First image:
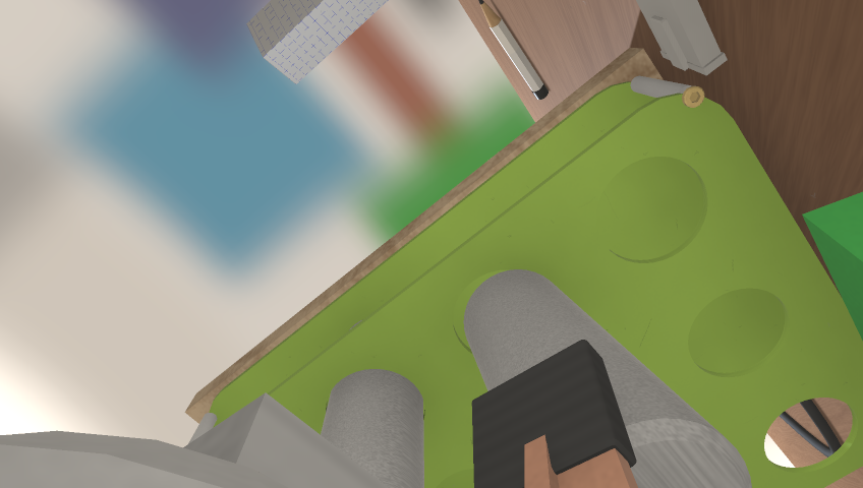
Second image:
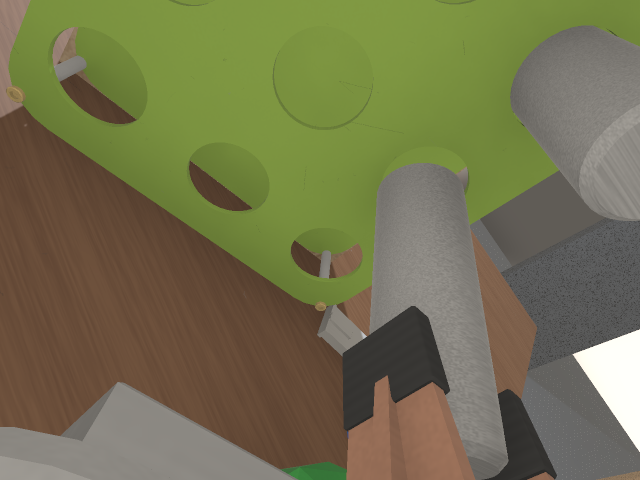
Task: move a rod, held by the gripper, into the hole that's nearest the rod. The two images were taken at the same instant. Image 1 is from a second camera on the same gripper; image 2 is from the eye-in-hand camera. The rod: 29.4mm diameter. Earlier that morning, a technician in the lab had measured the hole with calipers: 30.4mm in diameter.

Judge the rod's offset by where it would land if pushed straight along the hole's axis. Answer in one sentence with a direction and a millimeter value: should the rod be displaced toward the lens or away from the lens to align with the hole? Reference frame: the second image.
It should be displaced 1 mm toward the lens.

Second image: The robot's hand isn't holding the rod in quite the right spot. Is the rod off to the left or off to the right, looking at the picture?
It's off to the left.

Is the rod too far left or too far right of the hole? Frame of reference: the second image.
left

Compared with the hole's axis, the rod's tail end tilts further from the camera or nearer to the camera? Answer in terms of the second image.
Further

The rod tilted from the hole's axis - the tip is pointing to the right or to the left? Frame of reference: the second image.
Right

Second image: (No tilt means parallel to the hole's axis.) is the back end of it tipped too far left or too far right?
left
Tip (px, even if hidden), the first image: (513, 317)
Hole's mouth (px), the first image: (505, 317)
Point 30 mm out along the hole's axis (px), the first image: (523, 378)
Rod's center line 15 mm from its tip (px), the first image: (527, 336)
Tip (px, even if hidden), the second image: (419, 193)
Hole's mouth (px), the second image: (424, 186)
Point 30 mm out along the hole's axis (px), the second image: (437, 240)
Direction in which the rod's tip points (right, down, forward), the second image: [0.12, -0.75, 0.65]
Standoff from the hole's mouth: 2 mm
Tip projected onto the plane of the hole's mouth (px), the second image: (418, 189)
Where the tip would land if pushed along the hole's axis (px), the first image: (512, 313)

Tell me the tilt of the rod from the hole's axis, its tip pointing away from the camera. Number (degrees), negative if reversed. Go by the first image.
8
